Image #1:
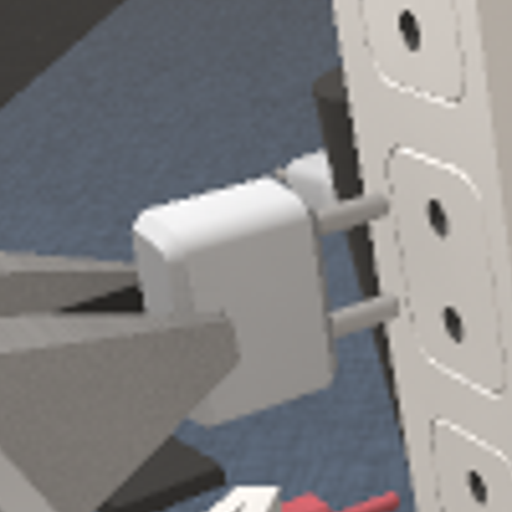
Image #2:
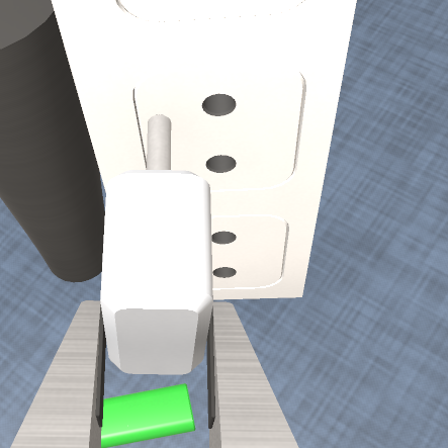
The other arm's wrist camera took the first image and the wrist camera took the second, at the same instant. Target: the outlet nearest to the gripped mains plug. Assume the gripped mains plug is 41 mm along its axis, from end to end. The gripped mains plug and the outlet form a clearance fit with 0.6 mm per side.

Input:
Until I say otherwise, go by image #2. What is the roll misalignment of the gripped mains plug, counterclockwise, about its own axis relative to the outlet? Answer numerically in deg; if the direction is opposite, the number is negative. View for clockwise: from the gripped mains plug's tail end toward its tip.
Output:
-6

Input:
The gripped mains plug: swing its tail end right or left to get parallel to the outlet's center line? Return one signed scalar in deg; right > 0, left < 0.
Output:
0

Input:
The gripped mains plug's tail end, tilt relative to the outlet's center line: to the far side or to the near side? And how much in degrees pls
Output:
0°

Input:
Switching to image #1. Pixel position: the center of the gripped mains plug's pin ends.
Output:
(390, 255)

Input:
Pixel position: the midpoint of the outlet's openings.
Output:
(445, 272)

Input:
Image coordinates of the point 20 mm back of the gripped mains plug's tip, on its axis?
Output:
(283, 287)

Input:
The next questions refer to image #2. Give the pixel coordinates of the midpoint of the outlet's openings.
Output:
(220, 136)

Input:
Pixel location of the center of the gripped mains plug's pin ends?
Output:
(159, 151)

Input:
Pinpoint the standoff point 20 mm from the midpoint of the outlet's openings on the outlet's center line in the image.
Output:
(222, 221)

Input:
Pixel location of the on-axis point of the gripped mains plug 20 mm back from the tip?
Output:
(157, 238)

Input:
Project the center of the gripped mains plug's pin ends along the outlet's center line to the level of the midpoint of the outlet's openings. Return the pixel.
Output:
(159, 135)

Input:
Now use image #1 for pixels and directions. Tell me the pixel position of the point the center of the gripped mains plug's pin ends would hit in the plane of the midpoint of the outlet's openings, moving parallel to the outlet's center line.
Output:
(409, 249)

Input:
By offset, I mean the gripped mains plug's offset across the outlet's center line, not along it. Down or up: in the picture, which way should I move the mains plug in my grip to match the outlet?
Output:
down

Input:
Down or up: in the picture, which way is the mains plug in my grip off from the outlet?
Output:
up
